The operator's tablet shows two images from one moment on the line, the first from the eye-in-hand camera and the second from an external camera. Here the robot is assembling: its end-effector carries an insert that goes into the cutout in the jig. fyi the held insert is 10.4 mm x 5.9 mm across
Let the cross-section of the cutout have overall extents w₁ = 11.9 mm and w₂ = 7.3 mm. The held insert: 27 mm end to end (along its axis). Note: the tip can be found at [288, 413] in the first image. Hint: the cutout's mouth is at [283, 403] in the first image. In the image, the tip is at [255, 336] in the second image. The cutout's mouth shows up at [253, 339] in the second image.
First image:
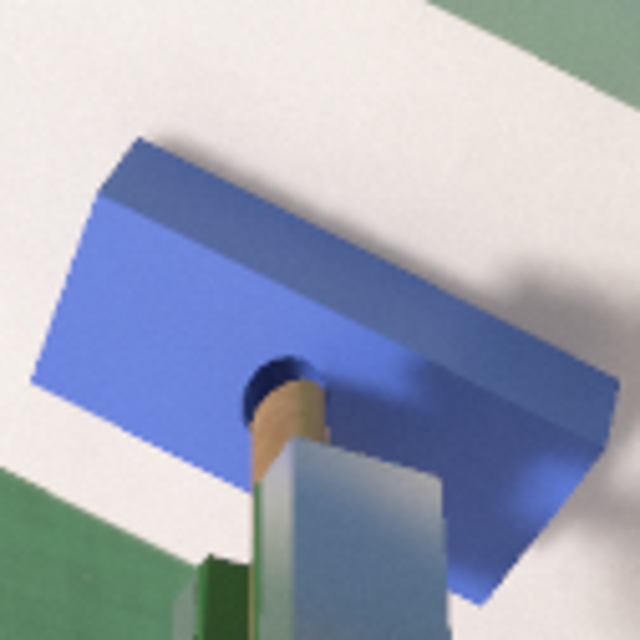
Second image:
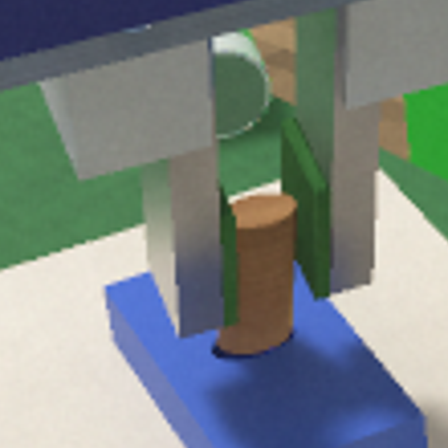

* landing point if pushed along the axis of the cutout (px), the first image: [291, 406]
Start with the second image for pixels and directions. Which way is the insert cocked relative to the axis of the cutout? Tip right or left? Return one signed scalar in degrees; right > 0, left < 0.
-6
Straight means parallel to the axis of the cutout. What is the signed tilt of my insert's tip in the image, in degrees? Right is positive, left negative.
-6°
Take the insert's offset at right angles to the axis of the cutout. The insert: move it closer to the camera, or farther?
Farther
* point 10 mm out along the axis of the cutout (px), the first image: [249, 474]
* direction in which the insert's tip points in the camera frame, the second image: [-0.12, 0.62, 0.77]
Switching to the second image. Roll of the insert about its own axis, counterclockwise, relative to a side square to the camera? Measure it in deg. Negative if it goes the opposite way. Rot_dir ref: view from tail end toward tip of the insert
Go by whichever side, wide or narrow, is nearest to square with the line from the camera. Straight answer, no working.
20
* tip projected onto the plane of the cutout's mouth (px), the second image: [256, 342]
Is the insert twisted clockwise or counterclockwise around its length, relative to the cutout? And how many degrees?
5° clockwise
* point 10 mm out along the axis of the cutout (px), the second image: [244, 280]
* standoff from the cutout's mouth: 1 mm
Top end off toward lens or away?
toward
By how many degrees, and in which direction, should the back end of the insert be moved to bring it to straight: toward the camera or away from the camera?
18°, away from the camera
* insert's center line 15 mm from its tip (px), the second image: [257, 268]
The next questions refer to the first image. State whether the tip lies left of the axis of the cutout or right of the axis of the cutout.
right
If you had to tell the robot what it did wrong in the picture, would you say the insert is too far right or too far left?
I'd say it's too far right.
